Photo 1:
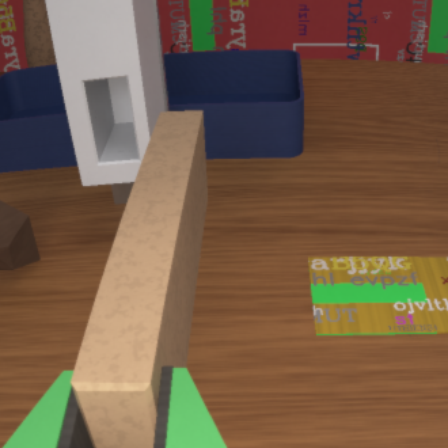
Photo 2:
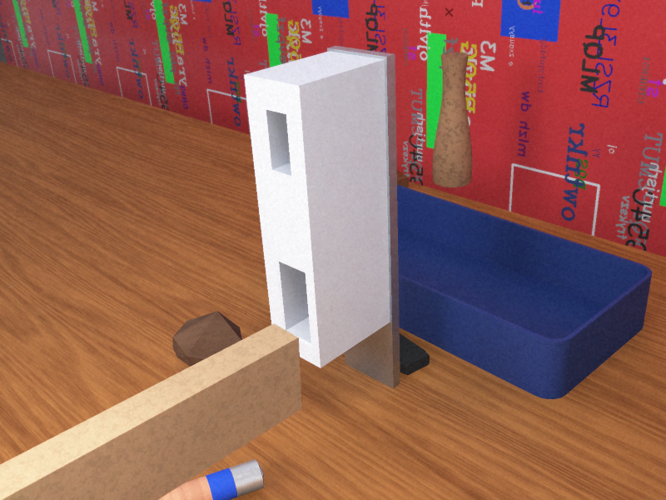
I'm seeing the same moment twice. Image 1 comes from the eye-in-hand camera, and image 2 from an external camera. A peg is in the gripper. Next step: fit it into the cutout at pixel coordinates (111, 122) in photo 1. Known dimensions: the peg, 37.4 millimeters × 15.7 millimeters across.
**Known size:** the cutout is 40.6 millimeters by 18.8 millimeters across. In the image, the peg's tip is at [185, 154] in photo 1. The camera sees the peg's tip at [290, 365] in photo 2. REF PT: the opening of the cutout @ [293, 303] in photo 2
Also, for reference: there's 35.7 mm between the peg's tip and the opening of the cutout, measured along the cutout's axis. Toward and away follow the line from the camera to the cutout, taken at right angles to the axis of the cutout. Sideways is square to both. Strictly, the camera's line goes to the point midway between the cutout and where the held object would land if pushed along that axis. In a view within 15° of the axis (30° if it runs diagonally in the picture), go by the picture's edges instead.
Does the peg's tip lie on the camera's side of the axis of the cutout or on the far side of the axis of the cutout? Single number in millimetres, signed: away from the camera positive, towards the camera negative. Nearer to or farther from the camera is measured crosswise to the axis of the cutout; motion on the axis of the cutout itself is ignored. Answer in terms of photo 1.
-12.7
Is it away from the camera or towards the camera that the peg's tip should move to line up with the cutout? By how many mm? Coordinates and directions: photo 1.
12.7 mm away
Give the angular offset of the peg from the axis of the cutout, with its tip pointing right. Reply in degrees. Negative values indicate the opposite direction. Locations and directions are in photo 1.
2
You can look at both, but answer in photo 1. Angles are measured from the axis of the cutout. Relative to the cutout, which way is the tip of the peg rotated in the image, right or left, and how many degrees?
Right, 2 degrees
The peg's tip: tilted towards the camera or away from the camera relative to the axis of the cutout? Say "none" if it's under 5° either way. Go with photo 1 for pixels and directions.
none
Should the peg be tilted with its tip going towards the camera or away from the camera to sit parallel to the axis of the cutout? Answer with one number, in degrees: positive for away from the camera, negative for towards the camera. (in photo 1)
-1
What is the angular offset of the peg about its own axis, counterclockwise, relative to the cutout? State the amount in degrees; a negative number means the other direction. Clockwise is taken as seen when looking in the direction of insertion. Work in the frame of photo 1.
-1
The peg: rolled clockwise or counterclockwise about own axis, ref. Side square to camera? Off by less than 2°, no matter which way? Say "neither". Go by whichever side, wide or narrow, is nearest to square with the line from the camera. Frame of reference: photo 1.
counterclockwise
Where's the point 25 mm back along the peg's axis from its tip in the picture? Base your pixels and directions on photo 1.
[177, 186]
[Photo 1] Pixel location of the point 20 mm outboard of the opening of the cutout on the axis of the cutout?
[102, 142]
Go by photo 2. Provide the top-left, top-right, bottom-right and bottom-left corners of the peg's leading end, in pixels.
[277, 325], [298, 337], [301, 404], [281, 391]
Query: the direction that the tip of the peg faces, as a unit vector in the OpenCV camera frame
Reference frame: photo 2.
[0.71, -0.33, 0.62]
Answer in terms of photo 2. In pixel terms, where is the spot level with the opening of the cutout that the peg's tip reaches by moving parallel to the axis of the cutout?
[345, 330]
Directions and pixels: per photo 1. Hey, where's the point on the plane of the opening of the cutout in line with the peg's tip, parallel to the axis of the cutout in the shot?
[191, 117]
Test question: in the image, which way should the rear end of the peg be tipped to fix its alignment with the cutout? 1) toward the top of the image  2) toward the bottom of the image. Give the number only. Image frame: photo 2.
2
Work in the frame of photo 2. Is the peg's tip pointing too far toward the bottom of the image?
Yes
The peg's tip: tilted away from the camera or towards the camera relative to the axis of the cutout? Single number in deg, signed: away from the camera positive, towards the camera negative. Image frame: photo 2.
0
